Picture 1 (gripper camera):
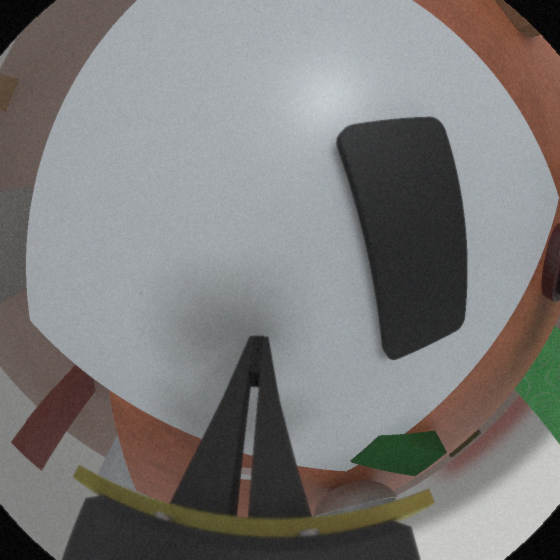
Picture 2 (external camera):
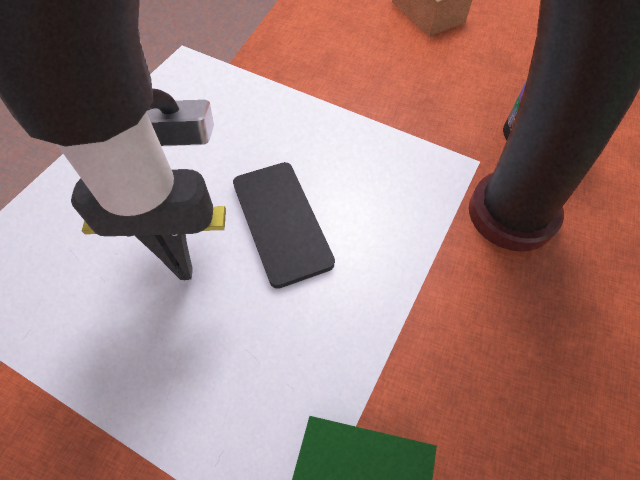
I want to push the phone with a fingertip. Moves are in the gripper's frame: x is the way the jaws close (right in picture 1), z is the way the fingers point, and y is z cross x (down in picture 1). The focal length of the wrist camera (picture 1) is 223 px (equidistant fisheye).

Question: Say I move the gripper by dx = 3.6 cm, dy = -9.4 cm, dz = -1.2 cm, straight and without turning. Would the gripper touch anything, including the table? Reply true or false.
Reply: false
